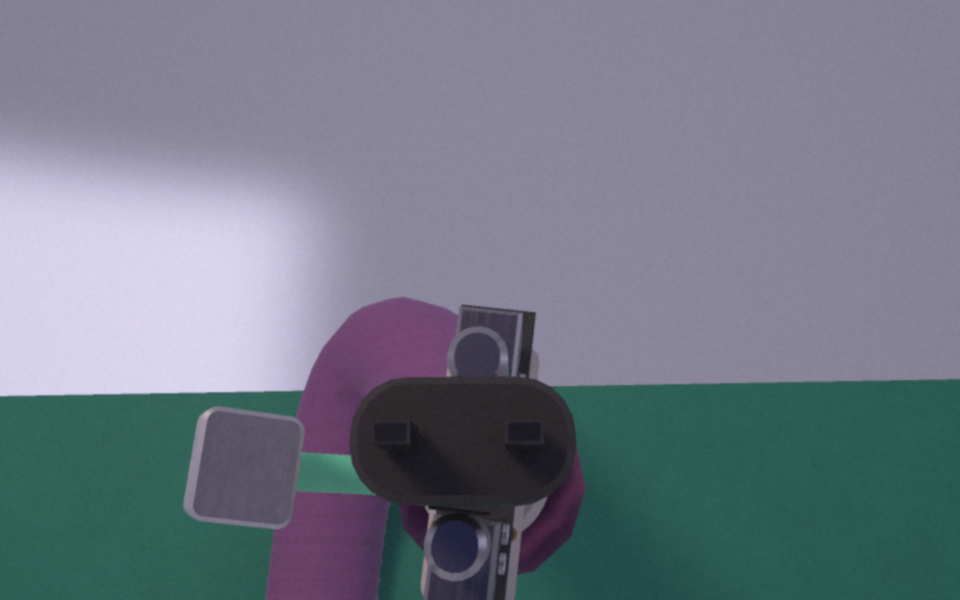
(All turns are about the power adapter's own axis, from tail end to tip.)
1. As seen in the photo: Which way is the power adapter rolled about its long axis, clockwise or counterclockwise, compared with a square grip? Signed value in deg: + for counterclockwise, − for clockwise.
+7

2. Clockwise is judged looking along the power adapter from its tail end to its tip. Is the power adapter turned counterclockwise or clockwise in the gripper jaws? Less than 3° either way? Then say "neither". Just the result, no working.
clockwise

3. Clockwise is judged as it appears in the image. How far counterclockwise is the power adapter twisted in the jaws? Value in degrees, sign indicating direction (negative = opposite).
+7

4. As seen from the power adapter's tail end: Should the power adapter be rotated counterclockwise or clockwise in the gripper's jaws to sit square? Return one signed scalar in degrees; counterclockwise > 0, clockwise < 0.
+7
